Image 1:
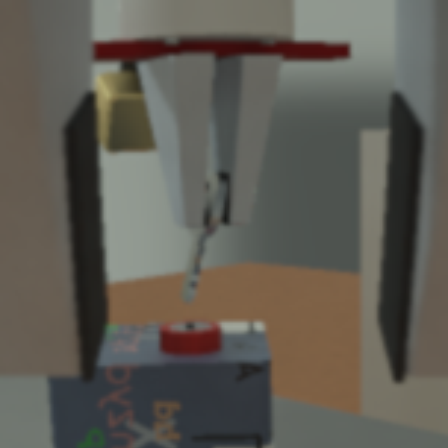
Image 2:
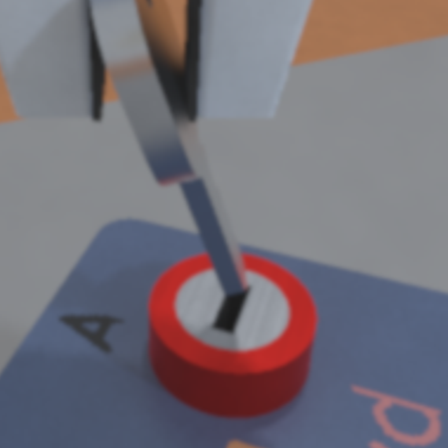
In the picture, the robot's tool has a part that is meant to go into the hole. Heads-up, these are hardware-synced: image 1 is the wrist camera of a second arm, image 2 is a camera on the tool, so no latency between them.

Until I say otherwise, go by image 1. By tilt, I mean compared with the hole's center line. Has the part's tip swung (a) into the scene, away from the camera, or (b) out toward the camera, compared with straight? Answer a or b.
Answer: b
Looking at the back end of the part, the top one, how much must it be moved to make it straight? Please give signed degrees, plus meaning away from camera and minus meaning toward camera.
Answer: -14°
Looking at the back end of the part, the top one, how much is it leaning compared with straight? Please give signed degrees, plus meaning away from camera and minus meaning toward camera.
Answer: +14°
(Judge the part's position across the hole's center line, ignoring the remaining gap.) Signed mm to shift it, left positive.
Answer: -0.9 mm
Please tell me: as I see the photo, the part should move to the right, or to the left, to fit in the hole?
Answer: To the right
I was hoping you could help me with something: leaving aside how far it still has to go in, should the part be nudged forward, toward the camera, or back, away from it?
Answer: forward
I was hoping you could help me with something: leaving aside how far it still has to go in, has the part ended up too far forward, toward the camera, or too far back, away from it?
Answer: back
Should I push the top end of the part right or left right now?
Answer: Left
